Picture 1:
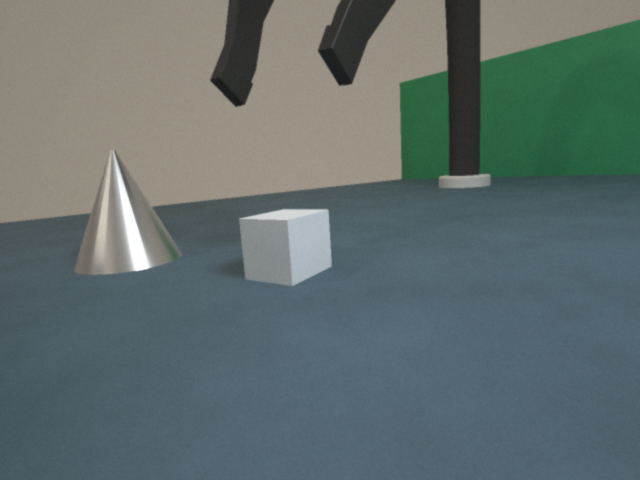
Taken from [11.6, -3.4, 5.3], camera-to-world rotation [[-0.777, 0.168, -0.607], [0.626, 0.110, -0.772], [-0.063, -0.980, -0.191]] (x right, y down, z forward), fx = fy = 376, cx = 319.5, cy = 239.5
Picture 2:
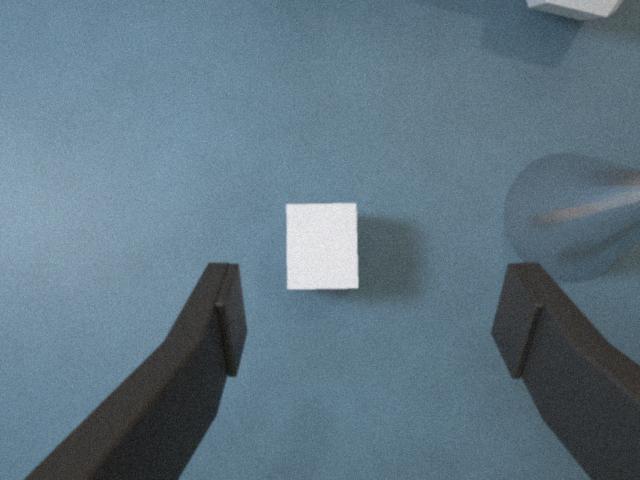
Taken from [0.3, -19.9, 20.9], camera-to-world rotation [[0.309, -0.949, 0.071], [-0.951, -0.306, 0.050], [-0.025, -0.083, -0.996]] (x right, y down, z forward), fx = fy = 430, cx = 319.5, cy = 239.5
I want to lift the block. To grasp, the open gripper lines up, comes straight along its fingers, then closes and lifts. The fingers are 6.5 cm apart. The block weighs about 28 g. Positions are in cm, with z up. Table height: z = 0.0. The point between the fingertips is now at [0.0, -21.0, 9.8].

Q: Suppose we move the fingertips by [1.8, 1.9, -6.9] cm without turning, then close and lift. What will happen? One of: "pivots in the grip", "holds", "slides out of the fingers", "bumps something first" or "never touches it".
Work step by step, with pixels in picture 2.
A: Open fingertips: [247, 235] and [401, 235]
Their height above the table: 2.9 cm
Way in: clear.
The fingers overlap it by 1.0 cm from their tips.
Width at the pads: 2.8 cm
Once gripped, the pads press on it head-on.
Weight: about 28 g
Center of mass: [322, 248]
The pads can hold that.
Answer: holds
